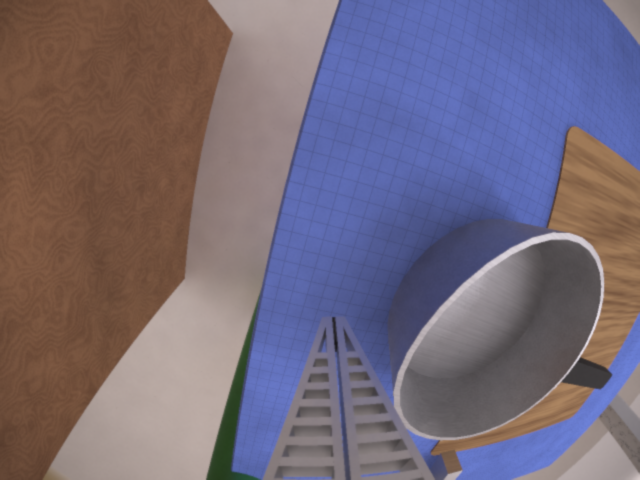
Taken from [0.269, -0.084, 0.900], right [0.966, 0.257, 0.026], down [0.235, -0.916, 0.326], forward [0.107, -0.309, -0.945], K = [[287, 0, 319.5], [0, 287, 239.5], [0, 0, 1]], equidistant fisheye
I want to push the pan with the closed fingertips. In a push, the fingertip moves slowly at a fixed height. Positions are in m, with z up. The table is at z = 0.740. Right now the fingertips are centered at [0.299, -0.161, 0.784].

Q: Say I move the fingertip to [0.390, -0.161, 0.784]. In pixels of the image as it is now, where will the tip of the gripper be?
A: [476, 342]

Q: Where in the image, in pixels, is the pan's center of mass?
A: [496, 328]

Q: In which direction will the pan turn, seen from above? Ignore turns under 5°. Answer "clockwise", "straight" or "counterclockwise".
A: straight

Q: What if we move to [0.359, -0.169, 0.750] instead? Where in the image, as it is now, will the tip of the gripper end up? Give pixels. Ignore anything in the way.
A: [413, 316]

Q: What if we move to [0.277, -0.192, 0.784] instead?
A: [276, 357]
